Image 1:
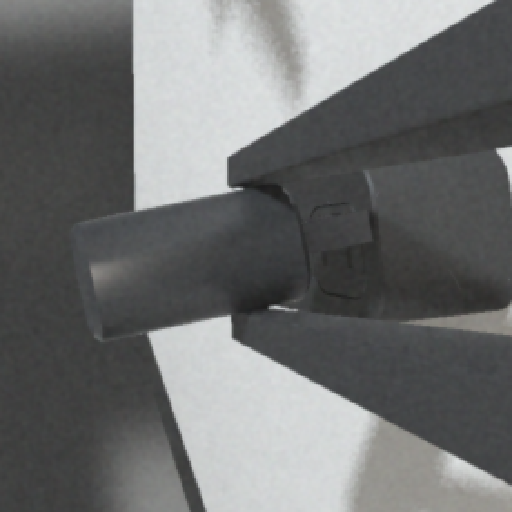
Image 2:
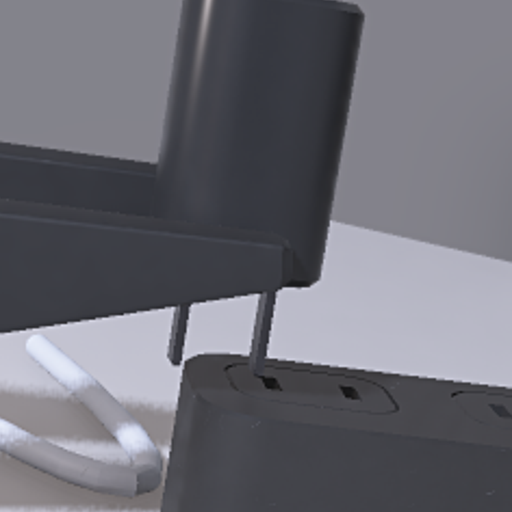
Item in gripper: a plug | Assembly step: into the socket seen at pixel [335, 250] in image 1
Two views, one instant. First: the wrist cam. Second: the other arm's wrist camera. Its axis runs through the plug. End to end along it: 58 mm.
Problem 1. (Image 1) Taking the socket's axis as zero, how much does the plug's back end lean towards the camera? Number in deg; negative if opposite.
-1
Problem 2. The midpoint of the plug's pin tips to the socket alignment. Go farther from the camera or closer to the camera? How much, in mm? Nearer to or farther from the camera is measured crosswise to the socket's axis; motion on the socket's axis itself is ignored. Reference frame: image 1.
16.7 mm farther
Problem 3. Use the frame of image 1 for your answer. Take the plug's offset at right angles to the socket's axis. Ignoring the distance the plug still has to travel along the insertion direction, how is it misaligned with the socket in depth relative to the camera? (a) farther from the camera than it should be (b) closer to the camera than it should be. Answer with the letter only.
b
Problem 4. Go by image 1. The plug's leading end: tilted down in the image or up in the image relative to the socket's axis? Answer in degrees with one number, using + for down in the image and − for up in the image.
-5
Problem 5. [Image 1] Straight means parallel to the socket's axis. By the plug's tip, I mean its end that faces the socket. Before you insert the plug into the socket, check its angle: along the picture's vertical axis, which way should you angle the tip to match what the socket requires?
Down
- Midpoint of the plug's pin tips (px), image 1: (355, 226)
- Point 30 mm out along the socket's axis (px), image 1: (206, 265)
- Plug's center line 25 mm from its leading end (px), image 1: (237, 250)
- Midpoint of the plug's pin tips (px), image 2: (214, 368)
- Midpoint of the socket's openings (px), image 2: (310, 388)
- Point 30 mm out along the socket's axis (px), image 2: (343, 202)
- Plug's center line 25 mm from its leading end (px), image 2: (240, 208)
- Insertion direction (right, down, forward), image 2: [-0.14, 0.96, 0.24]
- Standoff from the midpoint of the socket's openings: 2.7 mm
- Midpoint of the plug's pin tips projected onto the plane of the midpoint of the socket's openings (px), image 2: (211, 385)
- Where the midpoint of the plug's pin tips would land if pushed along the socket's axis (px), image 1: (368, 224)
